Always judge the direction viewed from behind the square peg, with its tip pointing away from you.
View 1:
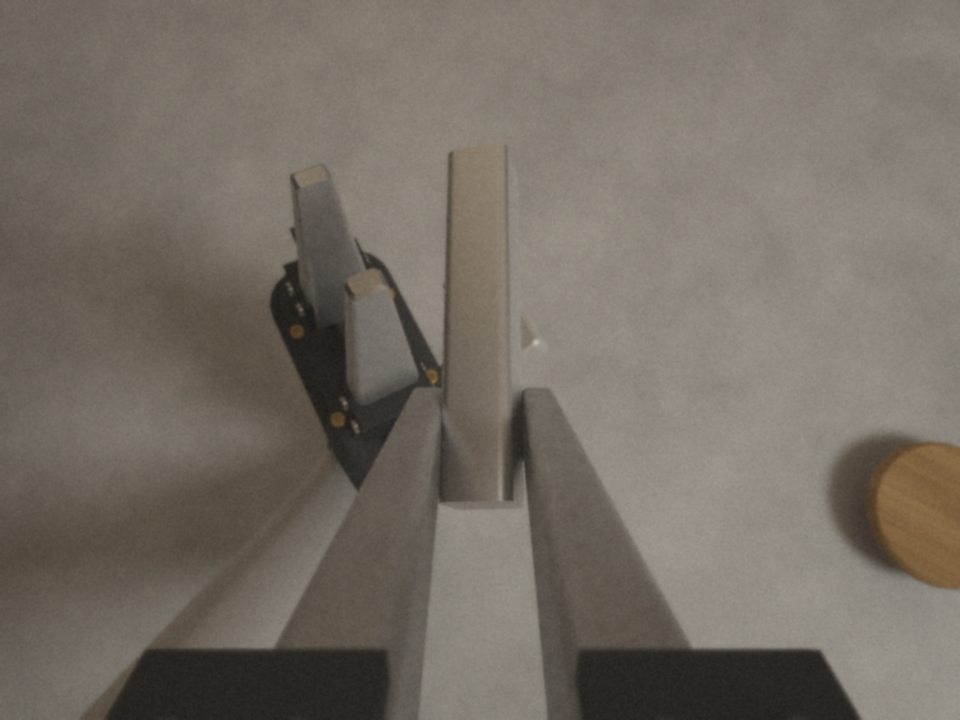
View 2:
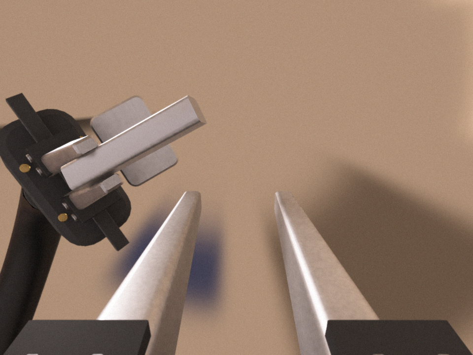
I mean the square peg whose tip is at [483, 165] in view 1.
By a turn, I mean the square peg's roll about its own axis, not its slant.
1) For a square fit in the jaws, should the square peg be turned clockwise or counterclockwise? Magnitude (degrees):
Clockwise, 15.1 degrees
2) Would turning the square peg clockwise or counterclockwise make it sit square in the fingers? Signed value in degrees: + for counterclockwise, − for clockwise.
-15.1
